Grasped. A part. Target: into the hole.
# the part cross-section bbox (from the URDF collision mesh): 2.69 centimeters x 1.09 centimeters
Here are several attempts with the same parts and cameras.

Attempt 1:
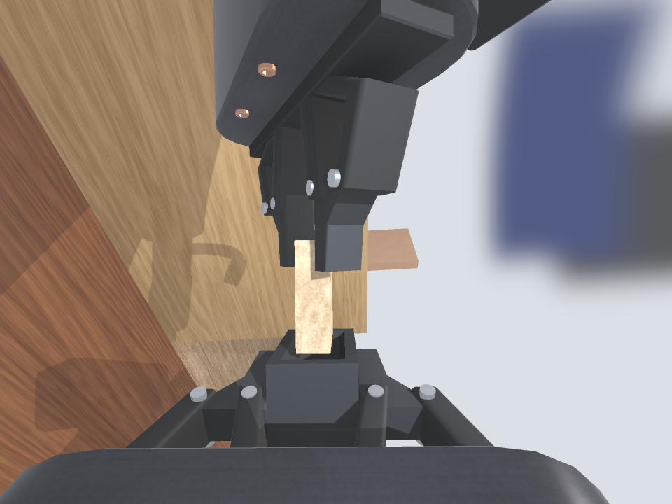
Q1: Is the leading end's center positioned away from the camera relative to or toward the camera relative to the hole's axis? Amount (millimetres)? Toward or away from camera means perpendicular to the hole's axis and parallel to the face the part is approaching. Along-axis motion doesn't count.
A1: Away, 0.1 mm
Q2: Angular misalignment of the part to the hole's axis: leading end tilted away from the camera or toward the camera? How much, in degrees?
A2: 0 degrees
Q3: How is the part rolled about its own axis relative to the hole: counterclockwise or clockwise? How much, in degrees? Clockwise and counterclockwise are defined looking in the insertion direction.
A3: 0 degrees
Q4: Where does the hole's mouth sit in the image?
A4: x=317, y=343
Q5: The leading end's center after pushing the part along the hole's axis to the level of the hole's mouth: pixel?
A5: x=316, y=343

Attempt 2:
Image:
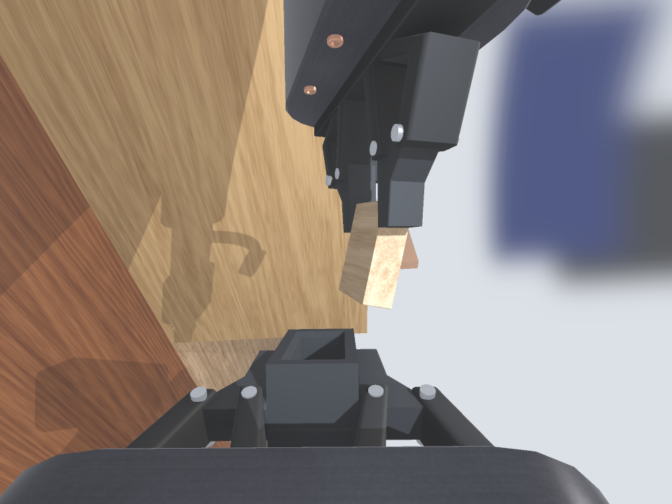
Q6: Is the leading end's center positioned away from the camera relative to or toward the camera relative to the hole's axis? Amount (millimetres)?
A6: Away, 8.4 mm
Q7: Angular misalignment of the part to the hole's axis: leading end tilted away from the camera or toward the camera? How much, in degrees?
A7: Away, 1 degree
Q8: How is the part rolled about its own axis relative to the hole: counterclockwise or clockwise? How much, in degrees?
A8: Counterclockwise, 18 degrees
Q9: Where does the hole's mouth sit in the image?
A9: x=317, y=343
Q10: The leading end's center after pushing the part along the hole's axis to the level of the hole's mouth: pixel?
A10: x=363, y=336

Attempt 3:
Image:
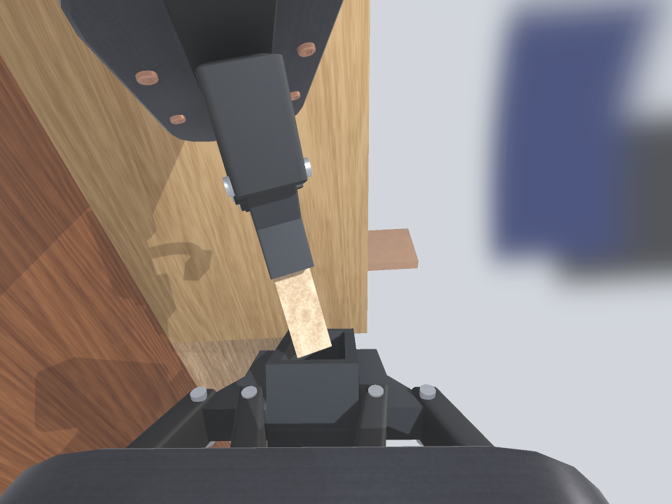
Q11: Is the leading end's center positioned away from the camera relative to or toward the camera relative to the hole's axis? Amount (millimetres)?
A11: Toward, 4.4 mm
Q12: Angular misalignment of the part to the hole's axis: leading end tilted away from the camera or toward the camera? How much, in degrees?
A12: Away, 6 degrees
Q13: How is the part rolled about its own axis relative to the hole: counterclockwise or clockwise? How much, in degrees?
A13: Counterclockwise, 13 degrees
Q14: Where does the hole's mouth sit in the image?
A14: x=317, y=343
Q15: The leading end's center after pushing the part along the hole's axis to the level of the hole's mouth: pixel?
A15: x=308, y=347

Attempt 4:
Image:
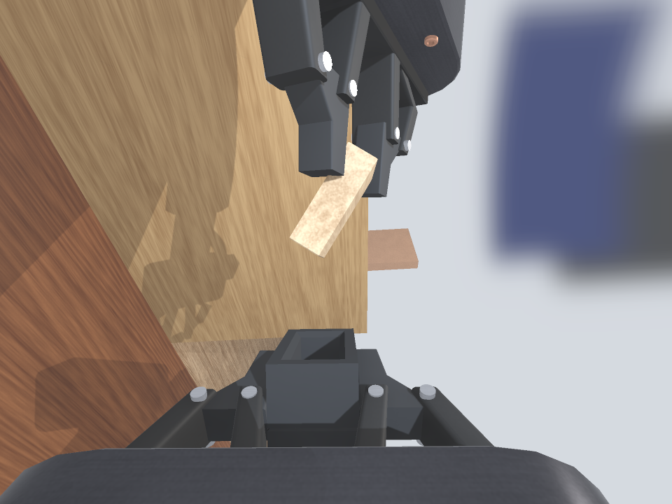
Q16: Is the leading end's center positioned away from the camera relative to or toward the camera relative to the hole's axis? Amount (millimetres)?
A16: Away, 0.2 mm
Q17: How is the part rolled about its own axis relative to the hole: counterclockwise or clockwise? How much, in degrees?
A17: Clockwise, 1 degree
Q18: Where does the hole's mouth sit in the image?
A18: x=317, y=343
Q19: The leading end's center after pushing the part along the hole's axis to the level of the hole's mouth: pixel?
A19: x=310, y=343

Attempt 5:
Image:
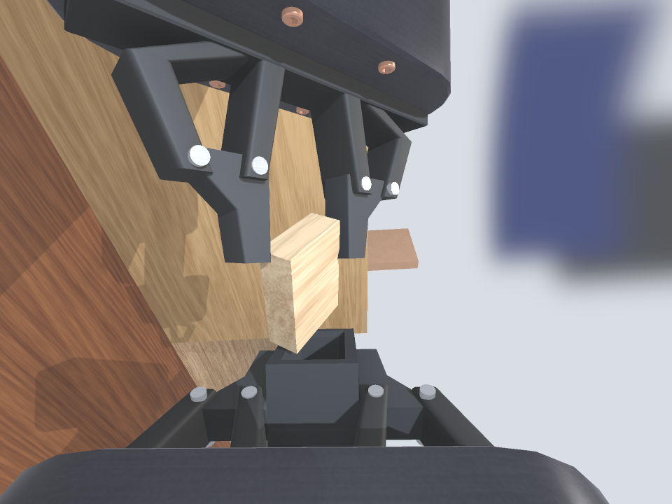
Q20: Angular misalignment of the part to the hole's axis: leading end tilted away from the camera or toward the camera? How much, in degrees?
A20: Away, 32 degrees
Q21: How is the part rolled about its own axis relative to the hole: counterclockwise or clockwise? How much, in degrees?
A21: Clockwise, 28 degrees
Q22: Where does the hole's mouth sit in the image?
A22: x=317, y=343
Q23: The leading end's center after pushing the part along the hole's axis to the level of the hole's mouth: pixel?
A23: x=306, y=343

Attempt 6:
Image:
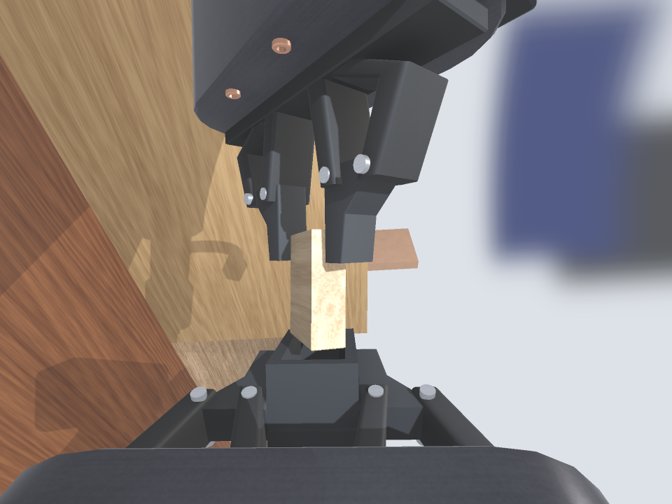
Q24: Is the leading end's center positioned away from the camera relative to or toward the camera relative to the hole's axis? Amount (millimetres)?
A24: Toward, 6.1 mm
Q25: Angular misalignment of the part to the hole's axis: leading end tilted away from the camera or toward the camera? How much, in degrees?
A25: Toward, 2 degrees
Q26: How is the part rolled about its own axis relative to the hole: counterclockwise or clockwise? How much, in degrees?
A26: Counterclockwise, 22 degrees
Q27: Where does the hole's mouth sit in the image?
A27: x=317, y=343
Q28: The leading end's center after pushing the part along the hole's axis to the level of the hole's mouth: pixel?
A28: x=315, y=348

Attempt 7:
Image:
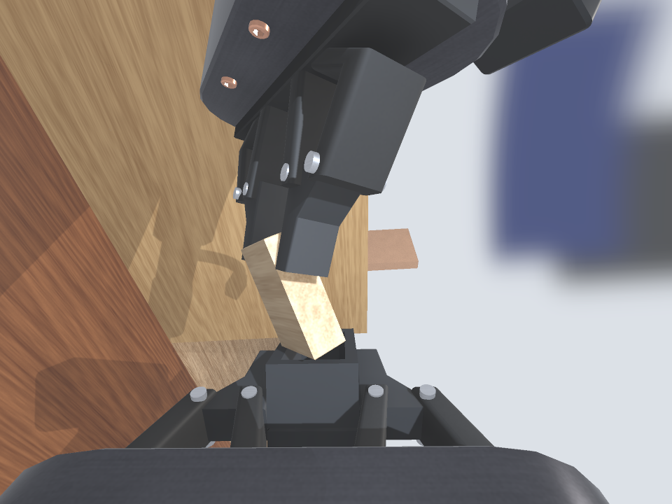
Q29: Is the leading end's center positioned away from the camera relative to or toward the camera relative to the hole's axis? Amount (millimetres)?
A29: Toward, 12.7 mm
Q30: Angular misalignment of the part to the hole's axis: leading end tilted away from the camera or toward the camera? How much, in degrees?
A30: Away, 4 degrees
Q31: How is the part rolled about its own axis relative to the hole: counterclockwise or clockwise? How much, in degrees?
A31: Counterclockwise, 30 degrees
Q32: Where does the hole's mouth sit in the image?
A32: x=317, y=343
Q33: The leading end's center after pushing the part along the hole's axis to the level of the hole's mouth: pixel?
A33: x=311, y=354

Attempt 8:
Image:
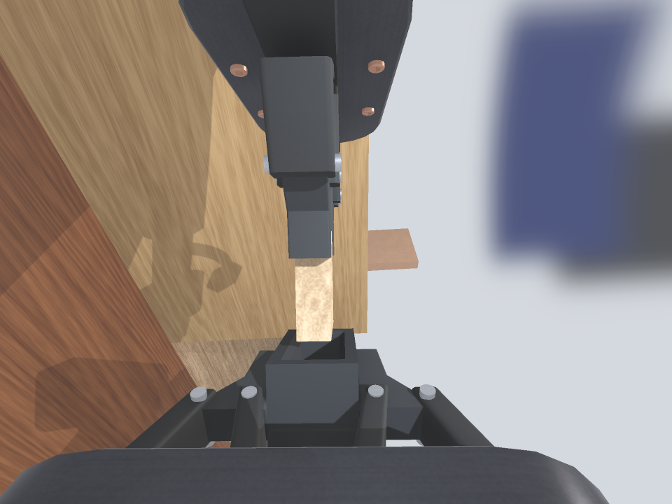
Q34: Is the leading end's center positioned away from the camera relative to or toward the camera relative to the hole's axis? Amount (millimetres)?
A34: 0.0 mm
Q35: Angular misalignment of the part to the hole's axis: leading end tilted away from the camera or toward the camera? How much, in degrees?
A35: 0 degrees
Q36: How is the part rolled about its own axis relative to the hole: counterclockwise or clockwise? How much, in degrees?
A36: 0 degrees
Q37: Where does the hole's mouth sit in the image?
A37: x=317, y=343
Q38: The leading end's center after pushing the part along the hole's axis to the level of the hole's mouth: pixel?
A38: x=317, y=343
